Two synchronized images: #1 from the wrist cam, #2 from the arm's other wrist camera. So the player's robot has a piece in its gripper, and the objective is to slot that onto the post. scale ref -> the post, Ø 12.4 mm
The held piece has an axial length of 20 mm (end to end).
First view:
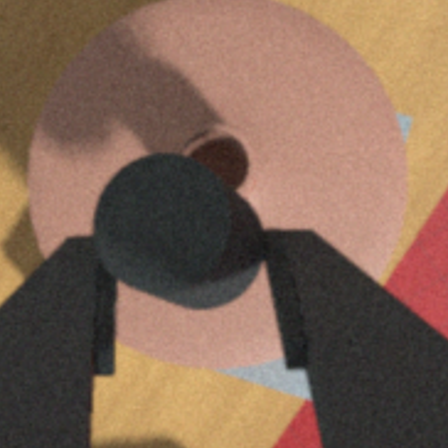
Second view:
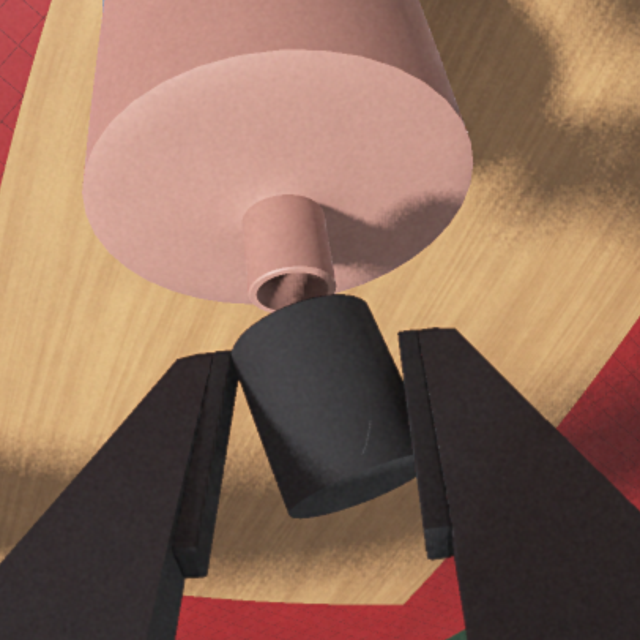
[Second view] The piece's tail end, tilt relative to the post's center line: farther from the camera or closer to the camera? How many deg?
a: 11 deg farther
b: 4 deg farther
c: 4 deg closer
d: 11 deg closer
b
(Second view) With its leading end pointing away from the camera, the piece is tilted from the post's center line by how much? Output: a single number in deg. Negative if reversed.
-4
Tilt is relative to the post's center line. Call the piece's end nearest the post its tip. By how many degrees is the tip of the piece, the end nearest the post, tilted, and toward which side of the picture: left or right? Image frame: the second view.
13° to the left
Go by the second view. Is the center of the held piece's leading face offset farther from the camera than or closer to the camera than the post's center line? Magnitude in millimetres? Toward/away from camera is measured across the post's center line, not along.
Closer, 12.8 mm
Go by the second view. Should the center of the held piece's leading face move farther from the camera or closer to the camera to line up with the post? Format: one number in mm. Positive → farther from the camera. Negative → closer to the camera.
12.8
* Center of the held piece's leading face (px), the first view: (203, 246)
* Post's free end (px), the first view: (214, 164)
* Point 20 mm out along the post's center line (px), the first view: (209, 145)
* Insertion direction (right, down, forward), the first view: [0.09, 0.24, 0.97]
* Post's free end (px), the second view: (292, 292)
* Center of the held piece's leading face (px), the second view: (300, 333)
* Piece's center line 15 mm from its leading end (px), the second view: (347, 448)
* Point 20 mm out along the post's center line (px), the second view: (310, 424)
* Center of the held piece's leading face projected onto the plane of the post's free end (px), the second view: (287, 240)
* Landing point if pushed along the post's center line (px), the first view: (206, 252)
